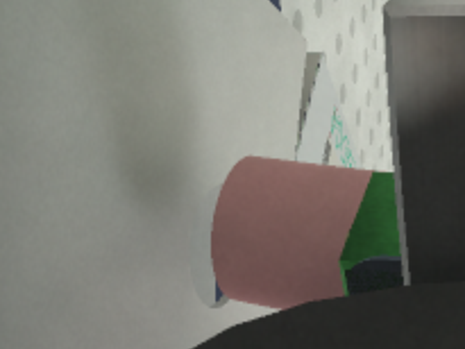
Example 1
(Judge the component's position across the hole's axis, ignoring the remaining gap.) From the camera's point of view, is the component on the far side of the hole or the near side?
The near side
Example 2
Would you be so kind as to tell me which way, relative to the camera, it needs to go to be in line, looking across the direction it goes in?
Away from the camera
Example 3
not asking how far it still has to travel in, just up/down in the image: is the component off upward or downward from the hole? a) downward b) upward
b
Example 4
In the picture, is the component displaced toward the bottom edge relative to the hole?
No
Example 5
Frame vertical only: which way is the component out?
Toward the top
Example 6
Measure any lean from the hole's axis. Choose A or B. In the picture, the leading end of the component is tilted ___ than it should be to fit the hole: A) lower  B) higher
B
